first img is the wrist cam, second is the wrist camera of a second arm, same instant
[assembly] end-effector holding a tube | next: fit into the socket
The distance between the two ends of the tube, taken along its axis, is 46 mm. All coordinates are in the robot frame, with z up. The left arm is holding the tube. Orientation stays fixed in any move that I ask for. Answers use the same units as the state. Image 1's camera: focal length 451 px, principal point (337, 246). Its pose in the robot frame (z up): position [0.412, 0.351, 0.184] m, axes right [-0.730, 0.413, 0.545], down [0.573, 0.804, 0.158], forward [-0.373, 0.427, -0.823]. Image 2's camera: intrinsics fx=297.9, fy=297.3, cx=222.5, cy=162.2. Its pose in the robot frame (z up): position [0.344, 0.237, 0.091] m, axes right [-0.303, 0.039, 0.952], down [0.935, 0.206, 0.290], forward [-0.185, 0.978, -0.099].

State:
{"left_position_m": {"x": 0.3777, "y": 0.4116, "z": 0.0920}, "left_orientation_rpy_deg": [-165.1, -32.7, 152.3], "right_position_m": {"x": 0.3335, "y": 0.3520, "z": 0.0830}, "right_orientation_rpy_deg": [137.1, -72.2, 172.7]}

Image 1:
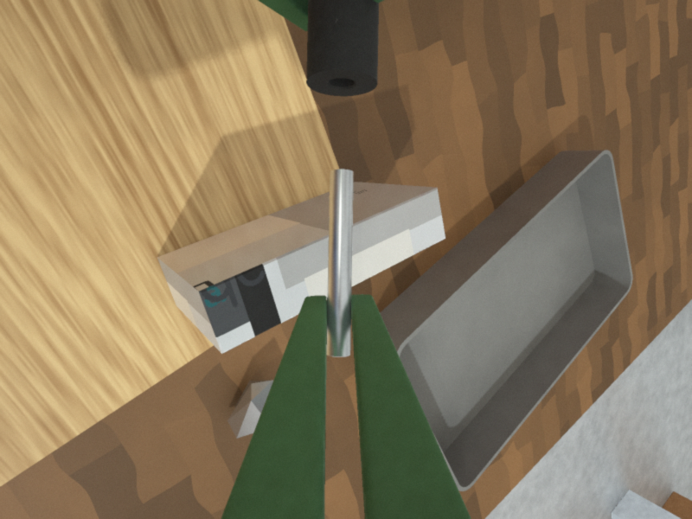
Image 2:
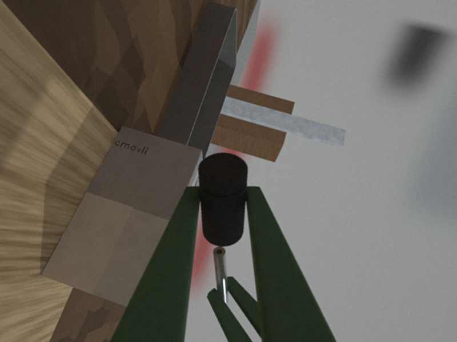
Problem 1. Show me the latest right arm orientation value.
[137.1, -72.2, 172.7]
